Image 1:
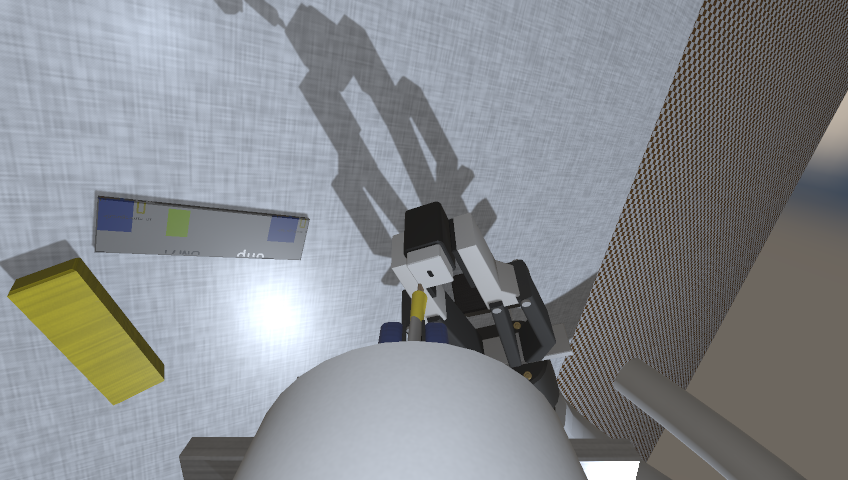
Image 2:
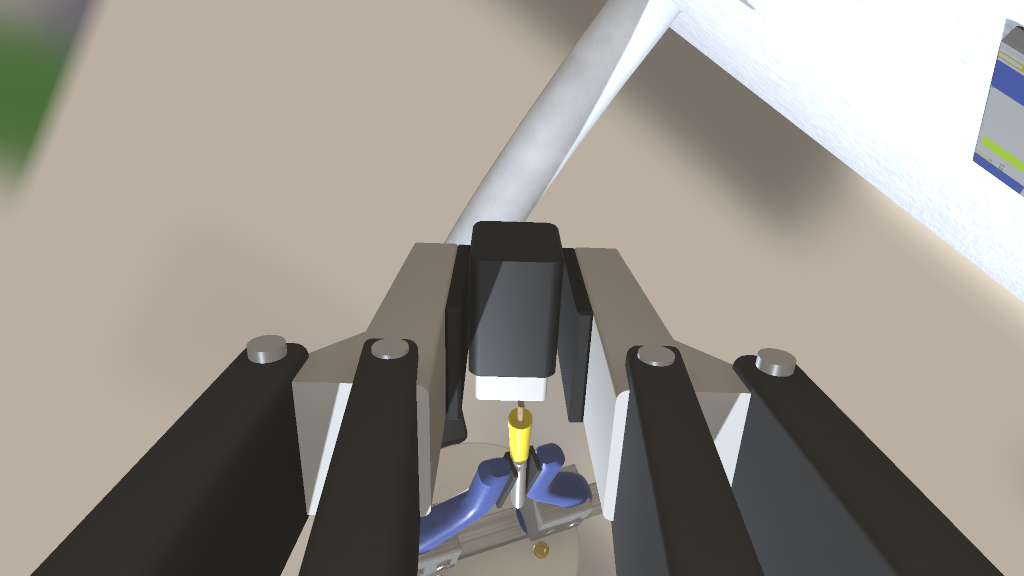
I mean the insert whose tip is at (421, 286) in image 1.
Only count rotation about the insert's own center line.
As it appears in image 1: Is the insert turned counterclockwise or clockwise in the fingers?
counterclockwise
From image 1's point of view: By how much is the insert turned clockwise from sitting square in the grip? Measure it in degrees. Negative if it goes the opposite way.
-22.0
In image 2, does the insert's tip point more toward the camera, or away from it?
toward
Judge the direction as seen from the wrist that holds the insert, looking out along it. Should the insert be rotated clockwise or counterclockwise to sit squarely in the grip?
clockwise
